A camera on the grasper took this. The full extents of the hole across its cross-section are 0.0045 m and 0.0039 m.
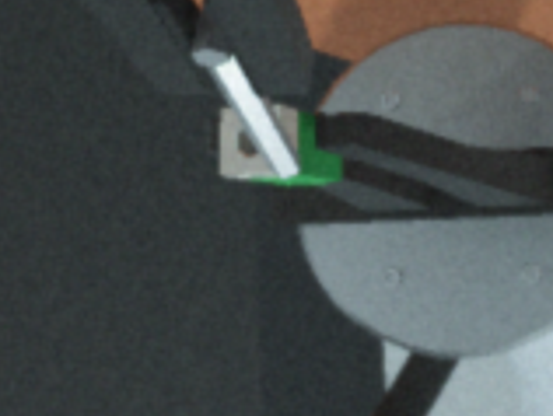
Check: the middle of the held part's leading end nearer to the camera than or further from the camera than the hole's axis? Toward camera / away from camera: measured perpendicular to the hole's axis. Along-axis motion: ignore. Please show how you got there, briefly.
Leading end at (285, 165), hole at (250, 140)
Gap along the axis ≈ 0.7 mm
Pushed straight in, it lands at (288, 165)
Its miss has a component of 42.1 px nearer to the camera
Scale that way ≈ 7.03 px/mm
Offset = 42.1 / 7.03 = 6.0 mm
Answer: nearer
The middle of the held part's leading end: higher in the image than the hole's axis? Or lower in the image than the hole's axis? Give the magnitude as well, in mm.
lower, 2.4 mm
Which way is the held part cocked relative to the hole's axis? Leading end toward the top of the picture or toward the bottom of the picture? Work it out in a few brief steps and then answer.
Leading end at (285, 165)
30 mm back along its center line: (222, 55)
If it were straight, that would be at (176, 145)
The difference has a component of 97.6 px toward the top of the picture
At about 8.91 px/mm, that's 97.6 / 8.91 = 11.0 mm
Its tail end leans asin(11.0 / 30) = 22° that way, so its leading end points toward the bottom of the picture
Answer: down
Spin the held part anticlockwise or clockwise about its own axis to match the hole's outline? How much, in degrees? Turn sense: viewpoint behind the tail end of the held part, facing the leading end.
Unclear from this view: probably between 8 degrees clockwise and 20 degrees anticlockwise. A closer look or another angle would help.
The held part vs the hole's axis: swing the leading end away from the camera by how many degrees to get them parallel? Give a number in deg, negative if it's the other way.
-4
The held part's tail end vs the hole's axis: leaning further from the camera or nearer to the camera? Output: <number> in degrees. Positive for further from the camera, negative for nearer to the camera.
-4
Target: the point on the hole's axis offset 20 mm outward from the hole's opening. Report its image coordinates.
(178, 125)
